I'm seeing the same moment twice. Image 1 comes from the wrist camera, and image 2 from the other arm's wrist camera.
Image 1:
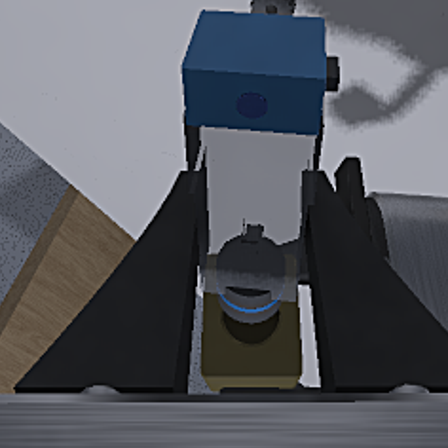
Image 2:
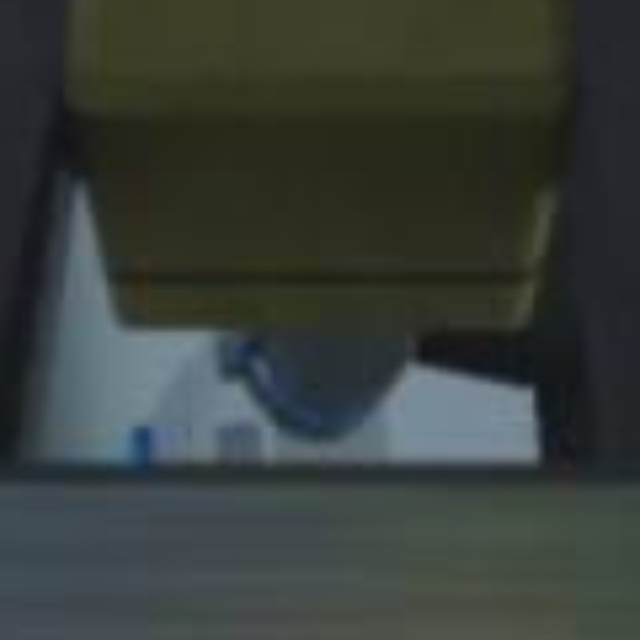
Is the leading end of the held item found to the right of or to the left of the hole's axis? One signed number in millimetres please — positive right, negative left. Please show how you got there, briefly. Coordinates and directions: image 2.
Tip at [345, 314], hole at [320, 161]
Gap along the axis ≈ 30.3 mm
Pushed straight in, it lands at [349, 159]
Its miss has a component of 29.4 px right
Scale that way ≈ 12.41 px/mm
Offset = 29.4 / 12.41 = 2.4 mm
Final answer: 2.4
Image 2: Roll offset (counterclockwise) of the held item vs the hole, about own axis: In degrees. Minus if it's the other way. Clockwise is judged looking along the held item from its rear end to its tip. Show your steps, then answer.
Across its tip, its midline runs from [262, 313] to [425, 315]
Matched to the hole, that would run from [262, 303] to [426, 325]
So it's rolled about 6° clockwise
Final answer: -6
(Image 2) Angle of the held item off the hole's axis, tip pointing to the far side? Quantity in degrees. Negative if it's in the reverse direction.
2
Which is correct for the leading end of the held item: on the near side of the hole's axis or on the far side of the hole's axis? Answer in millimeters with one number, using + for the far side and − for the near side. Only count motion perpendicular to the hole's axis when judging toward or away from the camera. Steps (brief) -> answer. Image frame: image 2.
Tip at [345, 314], hole at [320, 161]
Gap along the axis ≈ 30.3 mm
Pushed straight in, it lands at [349, 159]
Its miss has a component of 2.3 px to the far side
Scale that way ≈ 11.97 px/mm
Offset = 2.3 / 11.97 = 0.2 mm
Final answer: 0.2
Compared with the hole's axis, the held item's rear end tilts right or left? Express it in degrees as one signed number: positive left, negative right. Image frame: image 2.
17
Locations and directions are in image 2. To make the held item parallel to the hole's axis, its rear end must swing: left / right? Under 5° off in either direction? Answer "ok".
Right
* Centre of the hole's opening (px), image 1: [251, 311]
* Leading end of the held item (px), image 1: [250, 291]
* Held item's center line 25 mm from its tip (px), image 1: [252, 220]
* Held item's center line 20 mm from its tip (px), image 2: [286, 396]
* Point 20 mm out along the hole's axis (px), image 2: [320, 268]
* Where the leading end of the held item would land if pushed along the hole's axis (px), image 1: [250, 321]
